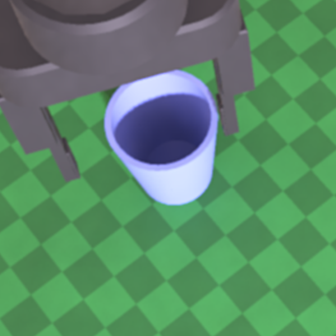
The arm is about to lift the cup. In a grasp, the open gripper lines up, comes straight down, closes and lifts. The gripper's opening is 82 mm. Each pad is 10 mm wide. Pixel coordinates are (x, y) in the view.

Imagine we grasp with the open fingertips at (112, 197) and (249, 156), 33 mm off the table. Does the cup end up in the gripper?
Yes
